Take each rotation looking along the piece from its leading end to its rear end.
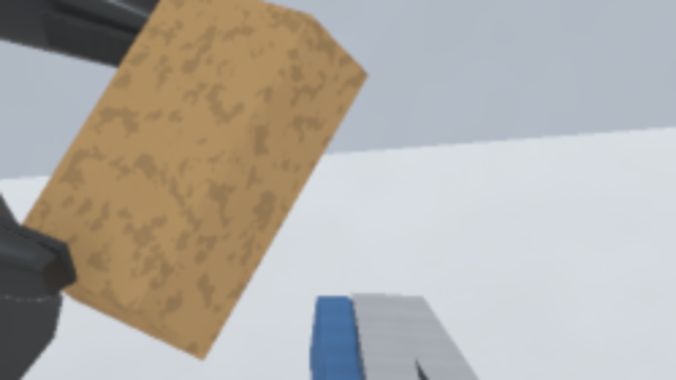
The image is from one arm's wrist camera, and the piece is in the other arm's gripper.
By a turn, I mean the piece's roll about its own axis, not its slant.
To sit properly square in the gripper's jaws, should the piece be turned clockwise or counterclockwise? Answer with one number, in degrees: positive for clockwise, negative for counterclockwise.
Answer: 30
